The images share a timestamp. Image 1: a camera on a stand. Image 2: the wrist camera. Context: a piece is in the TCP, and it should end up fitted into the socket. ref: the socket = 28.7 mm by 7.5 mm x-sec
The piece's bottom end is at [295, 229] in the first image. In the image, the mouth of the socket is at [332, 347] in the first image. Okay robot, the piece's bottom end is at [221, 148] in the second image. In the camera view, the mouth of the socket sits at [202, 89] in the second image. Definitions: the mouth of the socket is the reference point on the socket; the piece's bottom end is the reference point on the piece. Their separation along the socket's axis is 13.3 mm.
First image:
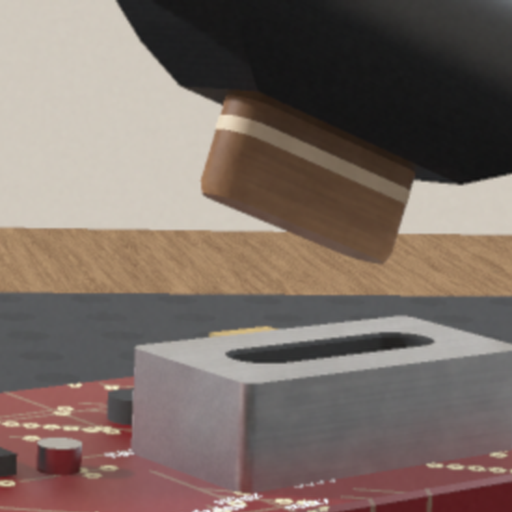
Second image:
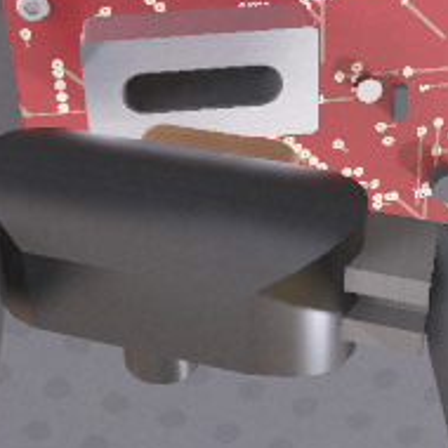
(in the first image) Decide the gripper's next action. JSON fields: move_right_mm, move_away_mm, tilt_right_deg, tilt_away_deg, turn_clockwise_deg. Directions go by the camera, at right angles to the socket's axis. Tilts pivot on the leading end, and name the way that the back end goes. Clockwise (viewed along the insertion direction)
{"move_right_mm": 5.1, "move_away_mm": -2.4, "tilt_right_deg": -13, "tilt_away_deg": -17, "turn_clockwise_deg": -2}
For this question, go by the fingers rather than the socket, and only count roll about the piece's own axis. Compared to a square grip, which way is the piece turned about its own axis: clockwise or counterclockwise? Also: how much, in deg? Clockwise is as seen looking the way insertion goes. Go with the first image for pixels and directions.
Counterclockwise, 1°
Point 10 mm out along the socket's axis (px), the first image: [337, 263]
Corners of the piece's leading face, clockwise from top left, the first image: [192, 191], [227, 196], [393, 265], [357, 260]
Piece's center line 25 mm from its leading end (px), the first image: [356, 26]
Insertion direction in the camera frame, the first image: [-0.06, 0.97, 0.25]
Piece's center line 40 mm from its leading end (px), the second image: [139, 303]
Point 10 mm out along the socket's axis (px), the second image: [205, 114]
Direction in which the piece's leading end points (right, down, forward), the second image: [0.29, -0.51, 0.81]
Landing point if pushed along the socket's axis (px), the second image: [216, 113]
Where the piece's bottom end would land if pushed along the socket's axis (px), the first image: [289, 340]
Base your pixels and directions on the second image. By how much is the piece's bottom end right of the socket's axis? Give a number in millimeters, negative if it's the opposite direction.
2
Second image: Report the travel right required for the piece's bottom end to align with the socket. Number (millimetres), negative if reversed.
-2
